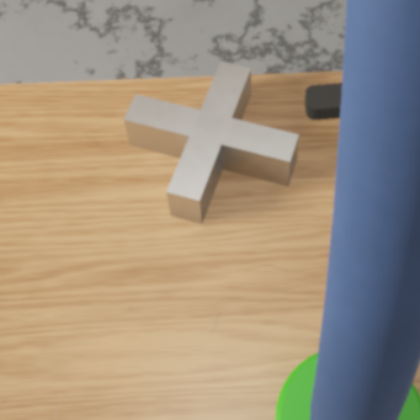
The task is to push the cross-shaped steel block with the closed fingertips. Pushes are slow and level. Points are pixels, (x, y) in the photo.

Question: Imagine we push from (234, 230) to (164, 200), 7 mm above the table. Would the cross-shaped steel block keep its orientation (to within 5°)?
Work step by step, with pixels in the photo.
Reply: In the photo, it goes mostly left.
The center of mass is at (211, 140). Projected to the push's height, it's at (212, 147).
The push's line passes below the center of mass.
Pushing left, below the center of mass, turns it clockwise.
Answer: No.
